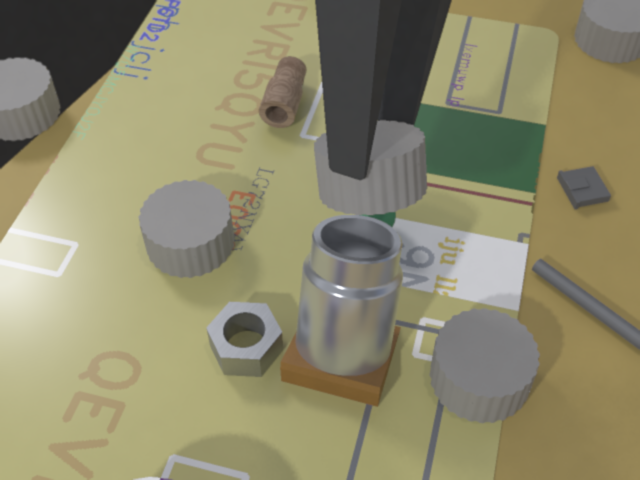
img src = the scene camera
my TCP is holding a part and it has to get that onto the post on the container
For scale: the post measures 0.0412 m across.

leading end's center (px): (373, 191)
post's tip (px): (357, 237)
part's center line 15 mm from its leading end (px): (370, 160)
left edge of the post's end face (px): (314, 231)
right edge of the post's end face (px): (400, 243)
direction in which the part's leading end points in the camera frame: [0.10, 0.88, 0.46]
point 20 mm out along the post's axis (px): (362, 198)
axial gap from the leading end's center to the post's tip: 20 mm
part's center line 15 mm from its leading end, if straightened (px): (377, 161)
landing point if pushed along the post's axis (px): (367, 228)
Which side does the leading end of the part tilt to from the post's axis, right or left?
right
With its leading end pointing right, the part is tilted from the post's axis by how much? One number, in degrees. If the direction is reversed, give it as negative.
+11
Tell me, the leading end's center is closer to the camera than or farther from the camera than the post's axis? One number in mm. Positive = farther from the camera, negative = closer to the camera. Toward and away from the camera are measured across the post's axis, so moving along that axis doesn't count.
+9
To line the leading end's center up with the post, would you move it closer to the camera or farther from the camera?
closer
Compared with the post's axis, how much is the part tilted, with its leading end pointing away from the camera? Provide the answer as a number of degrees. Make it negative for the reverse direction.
-3
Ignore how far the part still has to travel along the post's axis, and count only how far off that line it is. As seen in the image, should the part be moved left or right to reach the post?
Left
